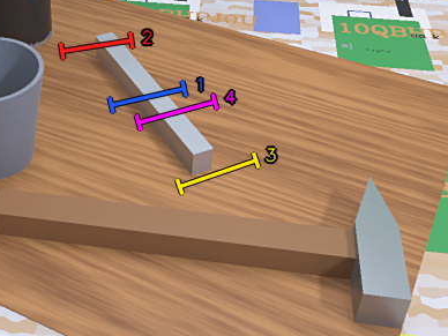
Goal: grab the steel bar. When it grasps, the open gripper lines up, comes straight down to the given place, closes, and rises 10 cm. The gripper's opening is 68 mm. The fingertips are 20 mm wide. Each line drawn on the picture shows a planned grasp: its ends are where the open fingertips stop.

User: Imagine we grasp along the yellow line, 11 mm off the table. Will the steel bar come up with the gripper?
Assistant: No.
